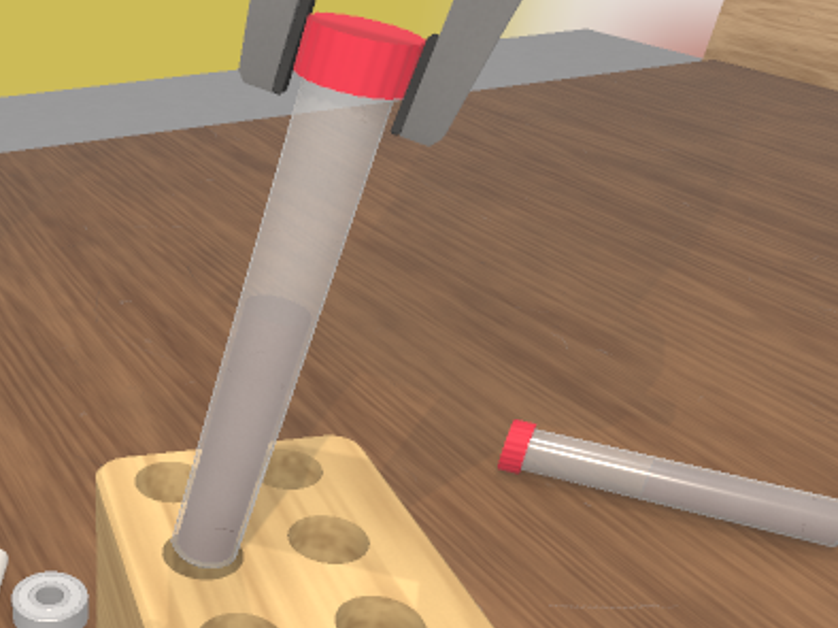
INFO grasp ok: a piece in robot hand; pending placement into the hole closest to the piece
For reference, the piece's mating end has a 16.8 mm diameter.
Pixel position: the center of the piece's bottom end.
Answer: [203, 549]

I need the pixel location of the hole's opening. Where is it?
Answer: [202, 553]

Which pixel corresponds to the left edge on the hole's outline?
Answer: [162, 550]

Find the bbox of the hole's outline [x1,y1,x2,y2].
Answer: [162, 529, 243, 579]

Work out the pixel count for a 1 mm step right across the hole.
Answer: 4.0

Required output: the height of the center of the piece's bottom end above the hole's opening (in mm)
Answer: 1.5 mm

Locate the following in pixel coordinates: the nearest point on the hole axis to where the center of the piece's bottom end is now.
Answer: [203, 549]

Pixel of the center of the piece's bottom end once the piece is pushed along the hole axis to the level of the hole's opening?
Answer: [202, 553]

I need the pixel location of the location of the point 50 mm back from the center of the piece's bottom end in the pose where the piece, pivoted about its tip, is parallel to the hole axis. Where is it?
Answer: [218, 369]

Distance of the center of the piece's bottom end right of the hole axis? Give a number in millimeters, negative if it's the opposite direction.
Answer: 0.0

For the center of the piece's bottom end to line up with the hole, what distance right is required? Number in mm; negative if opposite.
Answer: 0.0

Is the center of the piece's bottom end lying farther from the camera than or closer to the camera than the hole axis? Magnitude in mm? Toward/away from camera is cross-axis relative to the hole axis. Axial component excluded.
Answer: 0.0 mm

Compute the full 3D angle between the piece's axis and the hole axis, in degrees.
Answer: 10.1°
